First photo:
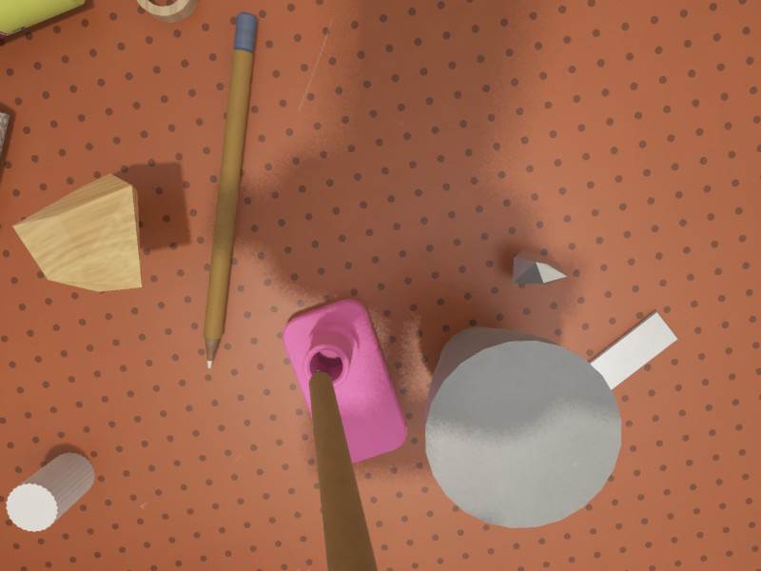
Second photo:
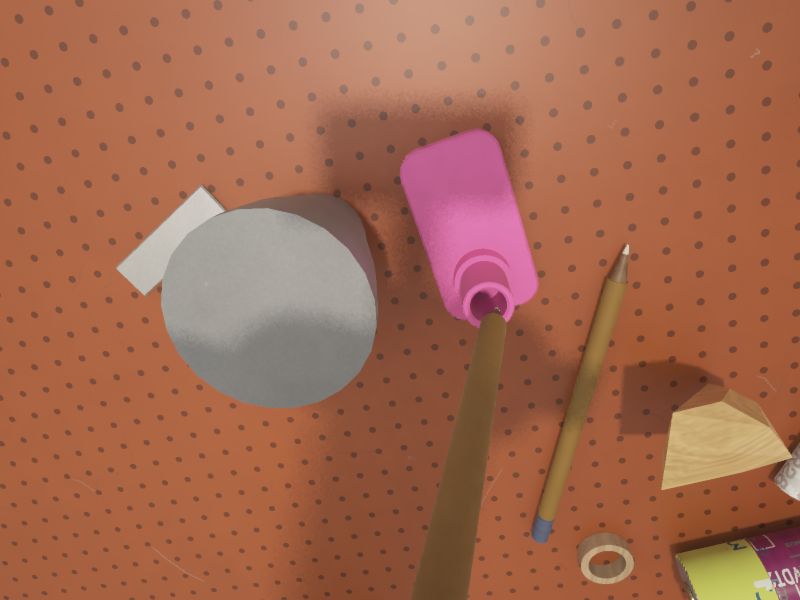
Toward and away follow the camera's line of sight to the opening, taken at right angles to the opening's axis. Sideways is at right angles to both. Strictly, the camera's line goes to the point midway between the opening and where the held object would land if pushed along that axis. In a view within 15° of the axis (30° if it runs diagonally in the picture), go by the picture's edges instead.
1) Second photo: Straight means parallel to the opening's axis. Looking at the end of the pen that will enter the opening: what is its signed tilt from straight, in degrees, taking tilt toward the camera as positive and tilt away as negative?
-3°
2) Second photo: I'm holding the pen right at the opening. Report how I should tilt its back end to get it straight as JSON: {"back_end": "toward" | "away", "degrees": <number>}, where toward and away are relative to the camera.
{"back_end": "away", "degrees": 3}
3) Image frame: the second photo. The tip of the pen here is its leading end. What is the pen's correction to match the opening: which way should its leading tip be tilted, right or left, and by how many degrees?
Left, 9 degrees
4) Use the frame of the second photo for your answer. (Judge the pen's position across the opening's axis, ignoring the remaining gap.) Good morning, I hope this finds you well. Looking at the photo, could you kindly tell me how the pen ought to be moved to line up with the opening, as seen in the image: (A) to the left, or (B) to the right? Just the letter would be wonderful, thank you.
A
